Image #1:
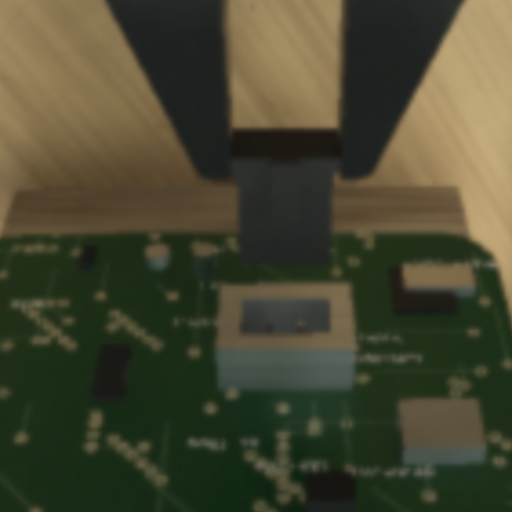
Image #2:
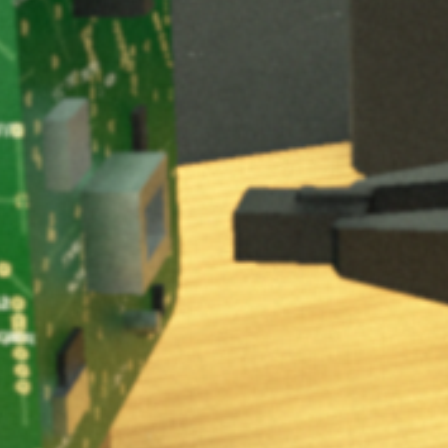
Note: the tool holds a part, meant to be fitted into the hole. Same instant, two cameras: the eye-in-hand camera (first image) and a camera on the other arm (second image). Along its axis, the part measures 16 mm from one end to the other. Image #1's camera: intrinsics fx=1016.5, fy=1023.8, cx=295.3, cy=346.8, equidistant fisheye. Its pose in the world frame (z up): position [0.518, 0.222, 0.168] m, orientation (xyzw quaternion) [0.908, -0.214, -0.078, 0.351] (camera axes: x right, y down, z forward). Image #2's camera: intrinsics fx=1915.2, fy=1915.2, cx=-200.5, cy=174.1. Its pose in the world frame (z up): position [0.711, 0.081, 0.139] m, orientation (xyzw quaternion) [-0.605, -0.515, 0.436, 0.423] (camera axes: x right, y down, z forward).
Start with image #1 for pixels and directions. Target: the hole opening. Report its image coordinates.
(285, 315)

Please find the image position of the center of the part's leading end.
(285, 251)

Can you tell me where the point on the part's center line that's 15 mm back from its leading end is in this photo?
(285, 150)

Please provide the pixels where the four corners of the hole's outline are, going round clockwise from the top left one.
(241, 298), (329, 297), (331, 333), (239, 333)

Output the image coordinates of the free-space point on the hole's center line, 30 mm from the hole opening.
(285, 120)

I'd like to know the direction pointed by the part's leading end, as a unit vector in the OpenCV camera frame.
[0.00, 0.74, 0.67]

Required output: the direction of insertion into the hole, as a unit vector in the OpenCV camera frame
[0.00, 0.74, 0.67]

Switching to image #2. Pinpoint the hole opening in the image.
(155, 222)

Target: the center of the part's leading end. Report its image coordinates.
(239, 224)

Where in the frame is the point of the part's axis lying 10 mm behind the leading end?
(319, 225)

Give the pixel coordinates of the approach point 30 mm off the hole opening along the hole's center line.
(396, 227)

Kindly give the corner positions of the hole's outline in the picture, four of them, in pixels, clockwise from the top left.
(163, 181), (165, 235), (147, 264), (144, 208)

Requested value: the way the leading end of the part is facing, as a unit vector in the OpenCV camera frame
[-0.93, -0.01, 0.37]

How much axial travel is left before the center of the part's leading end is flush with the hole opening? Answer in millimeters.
10.8 mm

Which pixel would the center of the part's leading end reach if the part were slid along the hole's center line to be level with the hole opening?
(155, 222)

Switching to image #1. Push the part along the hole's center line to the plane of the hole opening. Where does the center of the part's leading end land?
(285, 315)

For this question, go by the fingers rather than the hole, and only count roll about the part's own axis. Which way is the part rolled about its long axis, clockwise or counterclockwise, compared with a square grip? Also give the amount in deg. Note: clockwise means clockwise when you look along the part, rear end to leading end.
0.0°

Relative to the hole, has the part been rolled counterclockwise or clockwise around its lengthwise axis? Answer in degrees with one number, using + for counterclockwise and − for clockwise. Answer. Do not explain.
0.0
